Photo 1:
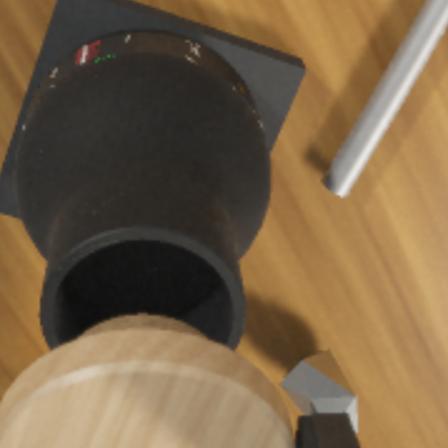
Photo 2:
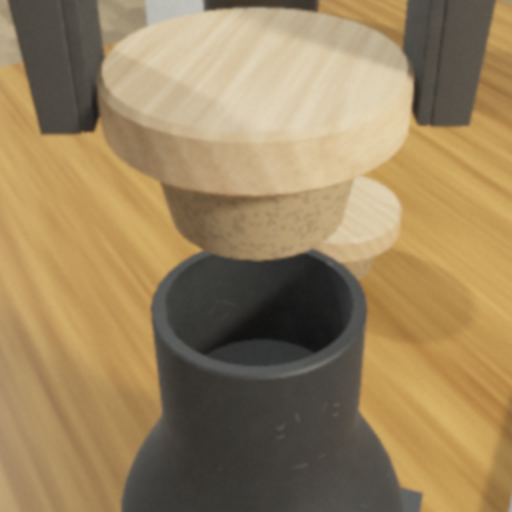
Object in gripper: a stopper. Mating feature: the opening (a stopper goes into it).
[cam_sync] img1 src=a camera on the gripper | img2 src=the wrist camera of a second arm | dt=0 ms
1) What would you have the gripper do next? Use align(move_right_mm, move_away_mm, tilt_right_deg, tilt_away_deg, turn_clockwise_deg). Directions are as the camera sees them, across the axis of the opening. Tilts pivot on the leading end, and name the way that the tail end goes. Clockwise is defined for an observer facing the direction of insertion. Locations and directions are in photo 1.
align(0.0, -0.2, 0, 0, 0)
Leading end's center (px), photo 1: (142, 383)
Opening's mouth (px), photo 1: (142, 318)
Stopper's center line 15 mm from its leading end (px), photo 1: (142, 443)
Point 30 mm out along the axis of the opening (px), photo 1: (143, 425)
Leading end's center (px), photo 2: (257, 208)
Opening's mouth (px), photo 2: (259, 300)
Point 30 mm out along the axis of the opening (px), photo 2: (256, 146)
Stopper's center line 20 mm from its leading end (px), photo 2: (255, 92)
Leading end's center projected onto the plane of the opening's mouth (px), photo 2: (259, 301)
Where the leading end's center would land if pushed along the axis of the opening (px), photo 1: (142, 319)
